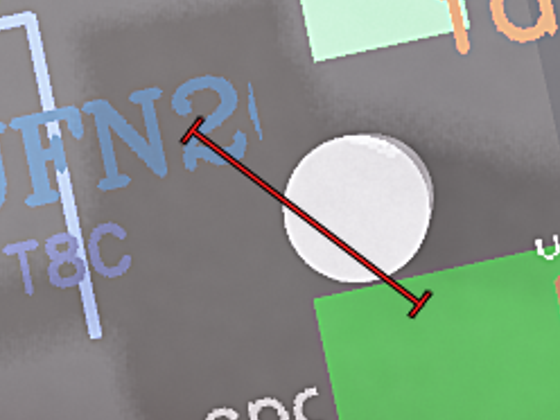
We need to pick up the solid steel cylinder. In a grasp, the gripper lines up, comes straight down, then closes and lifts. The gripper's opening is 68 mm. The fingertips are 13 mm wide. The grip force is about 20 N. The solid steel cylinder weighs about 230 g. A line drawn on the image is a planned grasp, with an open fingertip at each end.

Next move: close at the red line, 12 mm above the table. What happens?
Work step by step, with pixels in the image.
Open fingertips: [192, 130] and [419, 304]
Way in: clear.
The fingers overlap it by 26 mm from their tips.
Width at the pads: 30 mm
Once gripped, the pads press on it head-on.
Weight: about 230 g
Center of mass: [363, 202], 12 mm horizontally from the middle of where it's gripped
The pads can hold that.
Answer: It's held firmly, and lifts cleanly.
